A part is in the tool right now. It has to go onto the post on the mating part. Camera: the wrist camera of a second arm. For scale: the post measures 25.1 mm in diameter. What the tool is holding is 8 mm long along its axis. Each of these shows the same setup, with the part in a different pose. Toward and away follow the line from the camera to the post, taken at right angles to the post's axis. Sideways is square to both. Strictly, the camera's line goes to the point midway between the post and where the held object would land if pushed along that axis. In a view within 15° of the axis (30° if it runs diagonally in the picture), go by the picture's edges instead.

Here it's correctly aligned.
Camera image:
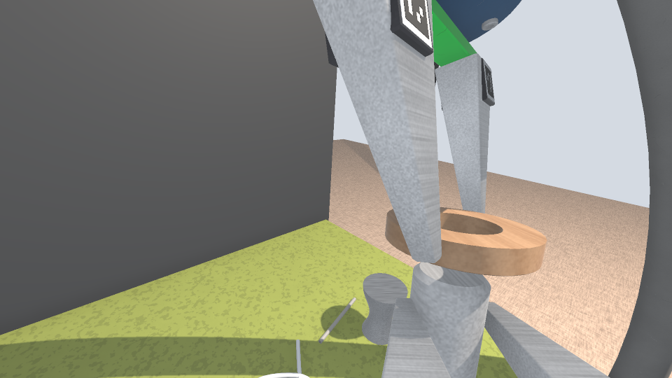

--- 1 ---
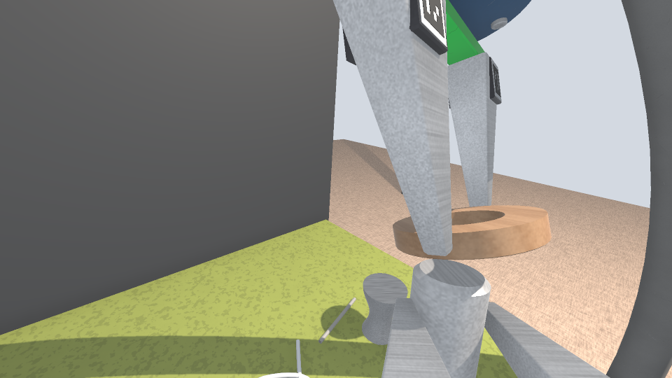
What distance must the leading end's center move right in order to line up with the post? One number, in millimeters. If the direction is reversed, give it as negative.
-2.8
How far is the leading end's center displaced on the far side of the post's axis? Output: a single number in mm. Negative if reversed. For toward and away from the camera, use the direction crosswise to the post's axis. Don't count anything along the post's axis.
3.8
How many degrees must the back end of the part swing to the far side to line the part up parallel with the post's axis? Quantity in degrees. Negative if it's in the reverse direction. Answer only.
-1.7
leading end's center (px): (464, 238)
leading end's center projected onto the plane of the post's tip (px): (459, 269)
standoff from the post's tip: 11.6 mm

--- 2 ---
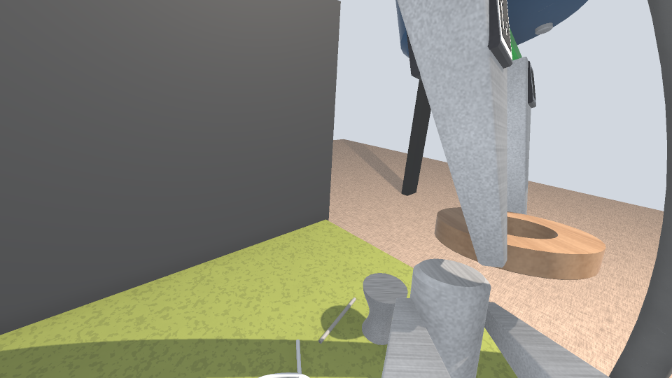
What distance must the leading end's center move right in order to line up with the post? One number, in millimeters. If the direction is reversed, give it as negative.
-15.2
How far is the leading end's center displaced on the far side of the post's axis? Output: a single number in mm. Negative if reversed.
12.3
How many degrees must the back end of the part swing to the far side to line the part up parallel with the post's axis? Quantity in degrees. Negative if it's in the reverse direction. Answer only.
1.4
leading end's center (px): (505, 245)
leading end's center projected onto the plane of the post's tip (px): (501, 270)
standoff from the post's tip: 9.7 mm

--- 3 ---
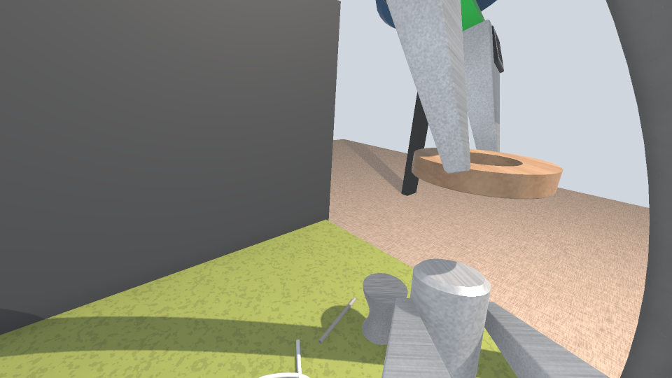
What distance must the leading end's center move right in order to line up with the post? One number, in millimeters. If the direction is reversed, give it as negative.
-3.8
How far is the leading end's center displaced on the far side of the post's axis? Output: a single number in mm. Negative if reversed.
17.0
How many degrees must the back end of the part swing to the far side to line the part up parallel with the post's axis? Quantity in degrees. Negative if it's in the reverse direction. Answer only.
8.3
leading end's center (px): (476, 177)
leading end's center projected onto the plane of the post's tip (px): (464, 257)
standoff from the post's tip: 32.3 mm

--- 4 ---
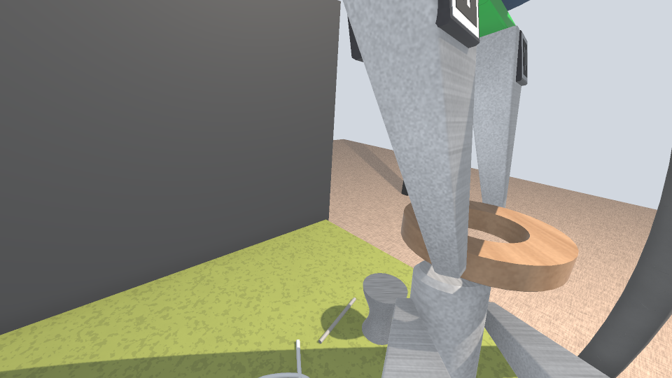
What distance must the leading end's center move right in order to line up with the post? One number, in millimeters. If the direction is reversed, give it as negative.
-5.9
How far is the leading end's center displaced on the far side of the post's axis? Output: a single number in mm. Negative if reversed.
-1.6
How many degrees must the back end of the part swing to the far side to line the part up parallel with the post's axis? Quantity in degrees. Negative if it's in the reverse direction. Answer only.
7.2
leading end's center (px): (474, 244)
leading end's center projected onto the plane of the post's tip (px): (469, 277)
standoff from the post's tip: 12.0 mm

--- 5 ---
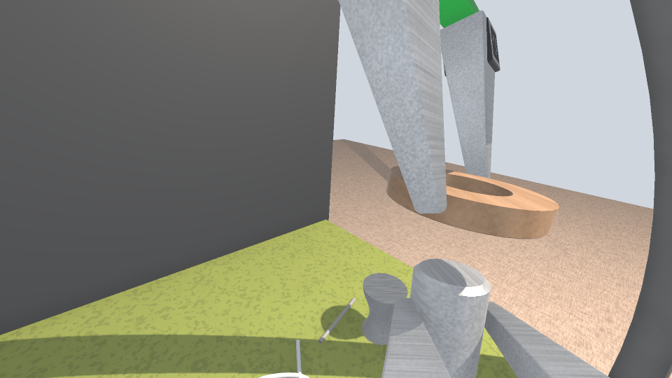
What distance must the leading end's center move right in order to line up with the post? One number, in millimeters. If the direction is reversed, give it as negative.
0.4
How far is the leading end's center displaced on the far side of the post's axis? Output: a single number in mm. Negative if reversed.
-2.9
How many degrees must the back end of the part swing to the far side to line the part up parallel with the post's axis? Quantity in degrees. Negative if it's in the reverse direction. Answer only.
3.9
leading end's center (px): (458, 205)
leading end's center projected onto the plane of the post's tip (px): (449, 274)
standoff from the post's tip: 24.4 mm

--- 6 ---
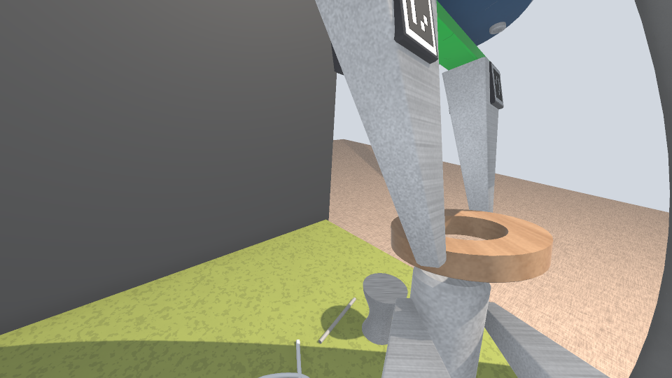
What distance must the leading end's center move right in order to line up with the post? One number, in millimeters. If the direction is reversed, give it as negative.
-2.2
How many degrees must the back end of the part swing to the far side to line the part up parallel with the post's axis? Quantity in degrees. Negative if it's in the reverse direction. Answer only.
3.5
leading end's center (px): (461, 247)
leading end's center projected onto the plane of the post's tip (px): (457, 271)
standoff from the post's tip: 9.0 mm

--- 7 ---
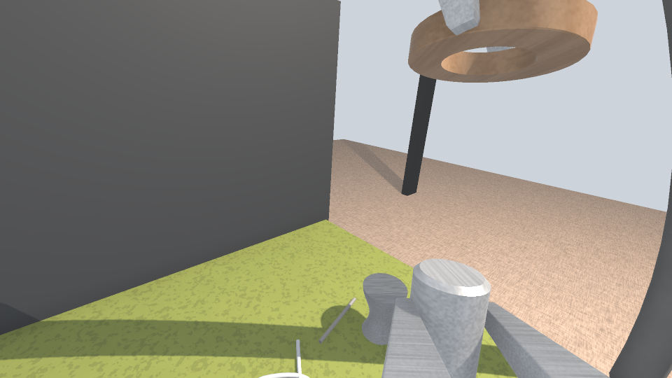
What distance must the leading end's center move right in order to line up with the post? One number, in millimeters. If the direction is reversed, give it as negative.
-1.6
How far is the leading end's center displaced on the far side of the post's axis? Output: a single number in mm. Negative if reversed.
2.6
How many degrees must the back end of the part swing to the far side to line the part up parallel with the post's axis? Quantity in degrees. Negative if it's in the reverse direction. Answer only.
-1.3
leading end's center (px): (485, 62)
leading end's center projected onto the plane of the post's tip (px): (456, 269)
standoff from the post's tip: 69.5 mm
